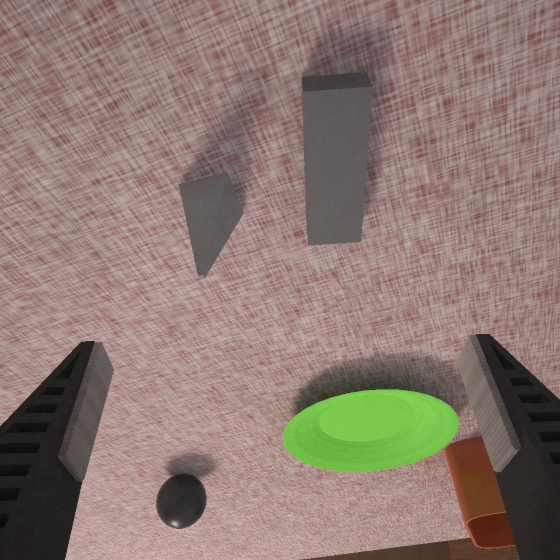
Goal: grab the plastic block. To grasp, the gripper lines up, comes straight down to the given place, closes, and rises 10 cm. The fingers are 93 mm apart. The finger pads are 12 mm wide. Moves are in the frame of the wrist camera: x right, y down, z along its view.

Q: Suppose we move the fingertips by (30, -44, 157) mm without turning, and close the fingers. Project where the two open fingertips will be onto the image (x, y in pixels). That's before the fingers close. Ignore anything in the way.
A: (255, 239) and (409, 237)

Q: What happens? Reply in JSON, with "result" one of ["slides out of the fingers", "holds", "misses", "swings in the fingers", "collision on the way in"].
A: {"result": "holds"}
